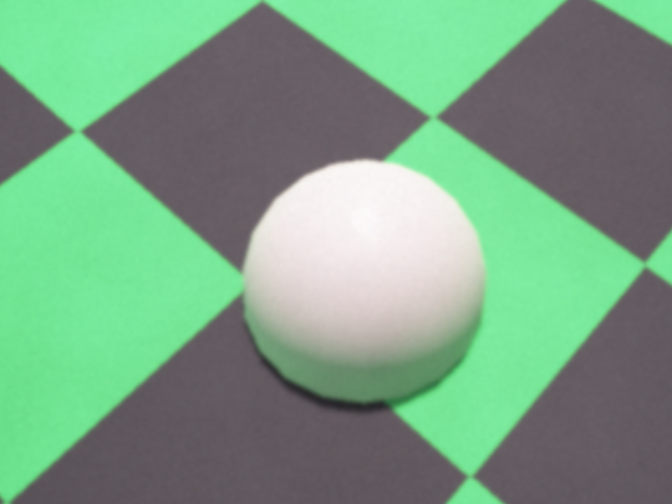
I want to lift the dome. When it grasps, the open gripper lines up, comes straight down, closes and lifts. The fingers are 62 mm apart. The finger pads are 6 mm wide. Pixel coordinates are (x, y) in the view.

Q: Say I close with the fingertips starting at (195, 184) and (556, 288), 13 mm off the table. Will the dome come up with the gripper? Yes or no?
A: No
